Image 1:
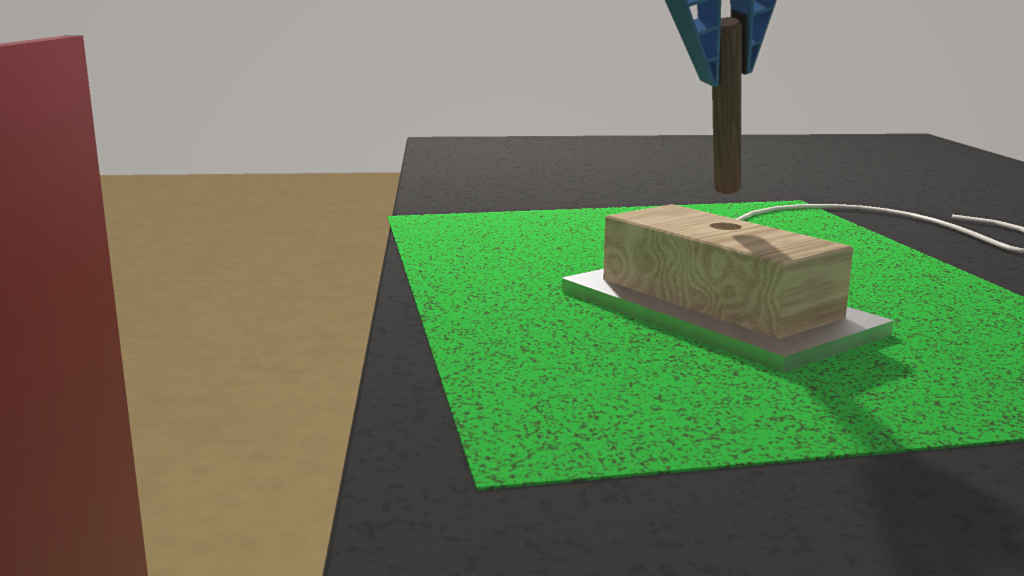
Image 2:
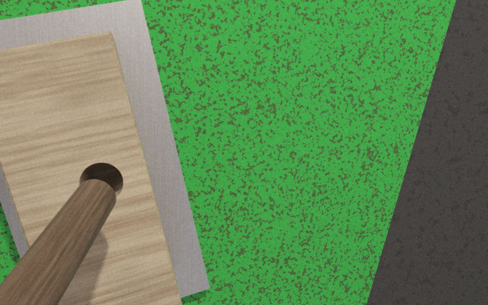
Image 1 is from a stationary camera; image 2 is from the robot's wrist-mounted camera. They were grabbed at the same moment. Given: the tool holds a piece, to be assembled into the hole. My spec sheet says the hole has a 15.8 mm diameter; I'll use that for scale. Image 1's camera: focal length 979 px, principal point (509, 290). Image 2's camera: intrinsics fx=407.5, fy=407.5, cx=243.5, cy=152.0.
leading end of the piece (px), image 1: (727, 188)
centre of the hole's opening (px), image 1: (725, 226)
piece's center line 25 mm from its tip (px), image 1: (727, 142)
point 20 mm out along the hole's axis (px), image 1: (728, 186)
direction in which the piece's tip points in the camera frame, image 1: [0.14, 0.81, 0.57]
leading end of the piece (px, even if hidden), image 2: (97, 194)
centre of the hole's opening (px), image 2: (101, 183)
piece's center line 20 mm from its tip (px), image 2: (74, 228)
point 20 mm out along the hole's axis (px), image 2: (97, 197)
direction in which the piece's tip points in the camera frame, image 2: [0.00, -0.39, 0.92]
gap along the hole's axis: 18.5 mm
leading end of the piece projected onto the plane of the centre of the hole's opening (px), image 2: (101, 181)
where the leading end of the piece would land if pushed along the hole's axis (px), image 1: (724, 226)

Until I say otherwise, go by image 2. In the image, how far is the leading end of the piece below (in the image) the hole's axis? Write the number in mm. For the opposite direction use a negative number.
-0.5

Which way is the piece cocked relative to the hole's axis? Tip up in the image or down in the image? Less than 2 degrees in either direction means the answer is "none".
up

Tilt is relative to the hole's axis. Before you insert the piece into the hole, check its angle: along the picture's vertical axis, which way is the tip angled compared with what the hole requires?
Up

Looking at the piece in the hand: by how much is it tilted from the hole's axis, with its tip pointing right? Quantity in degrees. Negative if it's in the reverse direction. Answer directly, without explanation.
15

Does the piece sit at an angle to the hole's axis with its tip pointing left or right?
right

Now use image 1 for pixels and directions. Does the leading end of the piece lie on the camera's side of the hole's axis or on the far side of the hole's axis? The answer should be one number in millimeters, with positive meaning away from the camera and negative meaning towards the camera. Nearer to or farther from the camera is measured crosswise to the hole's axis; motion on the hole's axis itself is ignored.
0.4

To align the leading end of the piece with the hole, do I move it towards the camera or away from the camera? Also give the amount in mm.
0.4 mm towards

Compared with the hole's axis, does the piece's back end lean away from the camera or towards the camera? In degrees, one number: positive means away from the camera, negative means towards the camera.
-20
